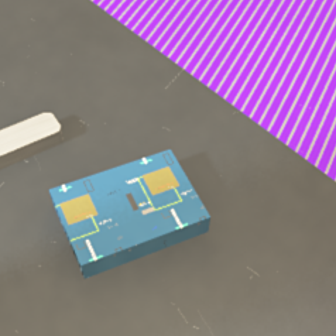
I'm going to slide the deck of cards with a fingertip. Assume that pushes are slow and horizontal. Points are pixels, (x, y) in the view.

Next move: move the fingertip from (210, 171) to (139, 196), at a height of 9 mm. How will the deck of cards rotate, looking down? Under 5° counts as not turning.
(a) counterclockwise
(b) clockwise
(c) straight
a
